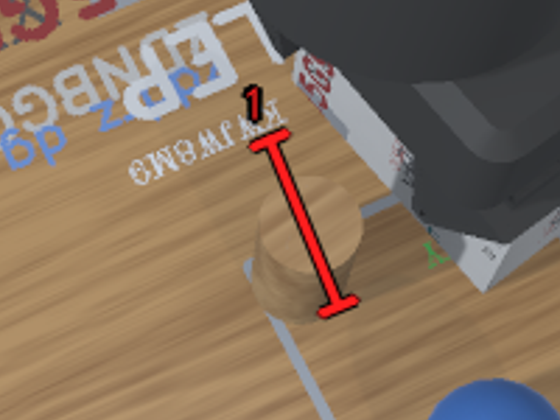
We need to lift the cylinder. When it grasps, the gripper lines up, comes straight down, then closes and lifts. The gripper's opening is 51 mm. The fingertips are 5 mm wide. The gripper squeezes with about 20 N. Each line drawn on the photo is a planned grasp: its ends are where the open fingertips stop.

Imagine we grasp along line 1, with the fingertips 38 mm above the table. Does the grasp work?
Yes
